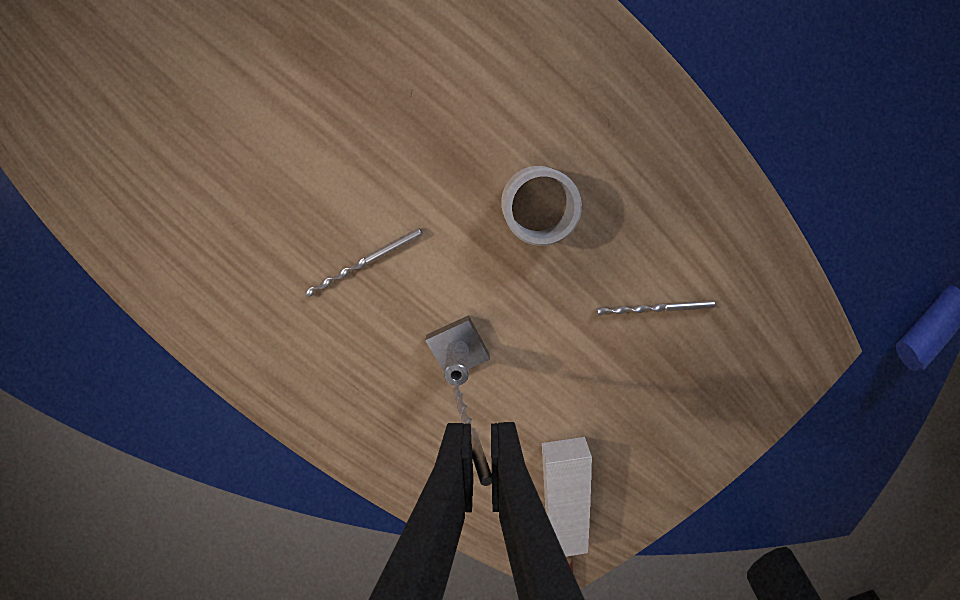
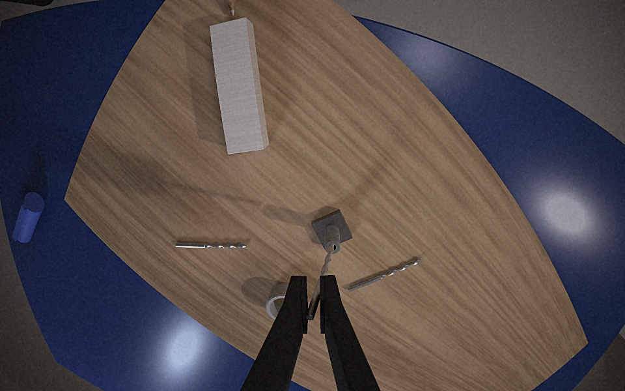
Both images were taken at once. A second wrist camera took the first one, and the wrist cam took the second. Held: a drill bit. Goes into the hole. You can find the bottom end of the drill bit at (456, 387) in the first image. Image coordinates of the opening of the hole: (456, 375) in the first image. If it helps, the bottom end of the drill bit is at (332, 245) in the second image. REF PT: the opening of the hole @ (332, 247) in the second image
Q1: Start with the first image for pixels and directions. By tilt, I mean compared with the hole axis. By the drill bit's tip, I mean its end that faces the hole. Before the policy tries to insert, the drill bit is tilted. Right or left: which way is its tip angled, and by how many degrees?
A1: Left, 10 degrees
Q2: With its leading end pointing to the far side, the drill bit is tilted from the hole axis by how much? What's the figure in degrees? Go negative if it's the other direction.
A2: 5
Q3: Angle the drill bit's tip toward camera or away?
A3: toward
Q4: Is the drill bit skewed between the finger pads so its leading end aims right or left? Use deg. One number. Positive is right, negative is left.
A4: -12
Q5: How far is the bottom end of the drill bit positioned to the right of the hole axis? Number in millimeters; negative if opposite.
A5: 0.2
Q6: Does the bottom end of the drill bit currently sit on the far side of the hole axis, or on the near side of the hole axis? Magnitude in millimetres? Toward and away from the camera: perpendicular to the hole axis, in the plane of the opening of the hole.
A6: 3.8 mm to the far side
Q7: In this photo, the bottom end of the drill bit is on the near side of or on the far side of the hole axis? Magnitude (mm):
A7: 3.8 mm to the far side
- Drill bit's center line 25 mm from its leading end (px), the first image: (465, 416)
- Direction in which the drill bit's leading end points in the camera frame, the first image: [-0.19, -0.27, 0.95]
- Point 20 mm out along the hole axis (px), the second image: (332, 263)
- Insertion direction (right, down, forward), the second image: [0.05, -0.32, 0.95]
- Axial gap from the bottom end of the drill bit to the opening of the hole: 3.7 mm
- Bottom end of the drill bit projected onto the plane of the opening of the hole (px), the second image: (332, 242)
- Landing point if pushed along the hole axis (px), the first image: (456, 383)
